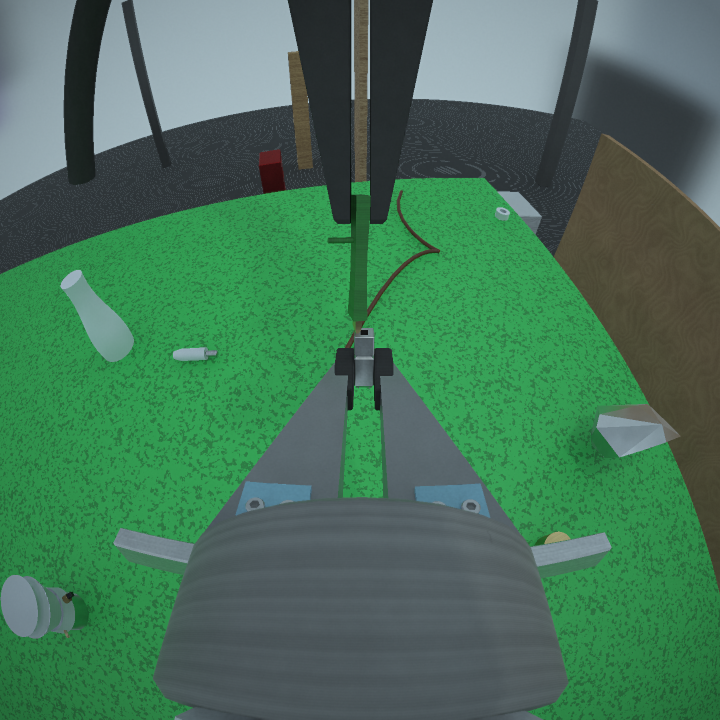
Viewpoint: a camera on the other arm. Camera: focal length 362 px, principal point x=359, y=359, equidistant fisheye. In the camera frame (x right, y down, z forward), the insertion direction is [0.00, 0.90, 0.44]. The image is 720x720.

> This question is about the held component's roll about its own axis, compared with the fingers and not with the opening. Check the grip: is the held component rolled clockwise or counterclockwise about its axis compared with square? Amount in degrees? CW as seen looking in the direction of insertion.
Hard to tell from this view: probably between 2° clockwise and 36° counterclockwise. I'd look again from closer, or from another side.
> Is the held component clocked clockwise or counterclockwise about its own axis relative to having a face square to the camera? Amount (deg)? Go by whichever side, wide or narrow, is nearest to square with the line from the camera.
Can't tell exactly from this view: somewhere between 3° clockwise and 35° counterclockwise. A closer look or another angle would help.
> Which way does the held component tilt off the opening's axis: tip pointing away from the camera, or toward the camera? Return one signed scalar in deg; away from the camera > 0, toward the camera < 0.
2
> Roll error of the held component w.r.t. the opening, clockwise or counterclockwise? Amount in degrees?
Hard to tell from this view: probably between 5° counterclockwise and 43° counterclockwise. A closer look or another angle would help.
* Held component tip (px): x=356, y=332
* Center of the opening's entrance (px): x=364, y=332
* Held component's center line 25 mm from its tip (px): x=358, y=272
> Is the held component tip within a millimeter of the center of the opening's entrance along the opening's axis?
Yes
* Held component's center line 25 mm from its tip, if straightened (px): x=356, y=271
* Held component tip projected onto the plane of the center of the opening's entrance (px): x=356, y=332
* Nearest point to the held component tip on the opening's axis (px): x=364, y=331
